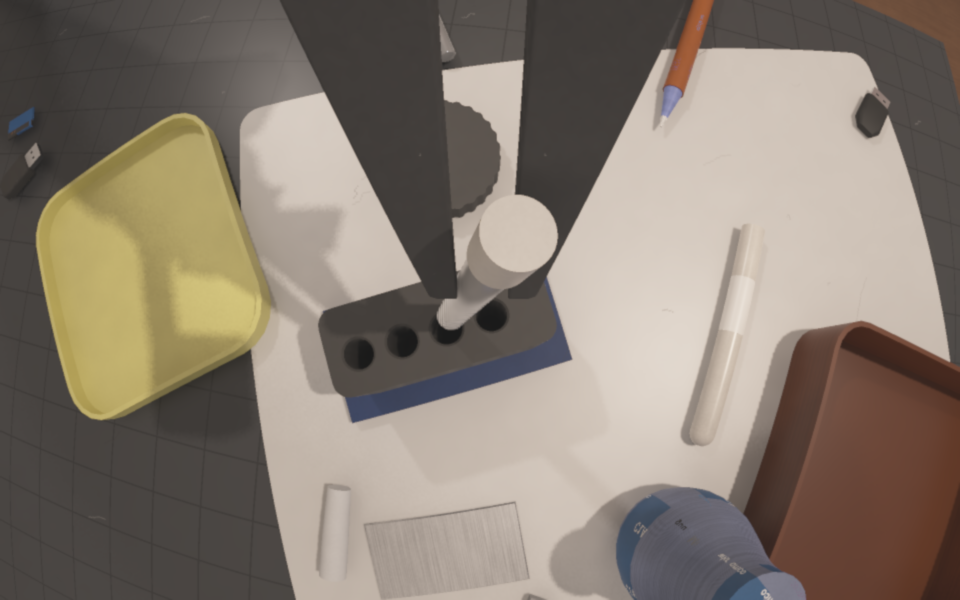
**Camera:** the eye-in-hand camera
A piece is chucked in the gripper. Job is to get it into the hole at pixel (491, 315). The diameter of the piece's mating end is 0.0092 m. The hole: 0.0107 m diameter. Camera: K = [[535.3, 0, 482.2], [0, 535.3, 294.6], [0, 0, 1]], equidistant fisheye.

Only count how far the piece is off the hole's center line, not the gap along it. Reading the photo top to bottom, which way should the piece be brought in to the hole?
Toward the top
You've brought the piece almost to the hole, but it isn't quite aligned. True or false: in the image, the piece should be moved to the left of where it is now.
False
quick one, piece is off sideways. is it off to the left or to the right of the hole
to the left
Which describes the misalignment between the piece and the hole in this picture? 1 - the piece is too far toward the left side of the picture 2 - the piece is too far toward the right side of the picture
1
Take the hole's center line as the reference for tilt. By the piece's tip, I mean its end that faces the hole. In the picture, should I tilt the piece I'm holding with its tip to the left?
No
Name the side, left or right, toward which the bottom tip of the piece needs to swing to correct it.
right
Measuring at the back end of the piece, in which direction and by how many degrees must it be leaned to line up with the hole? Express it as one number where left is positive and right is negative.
+9°
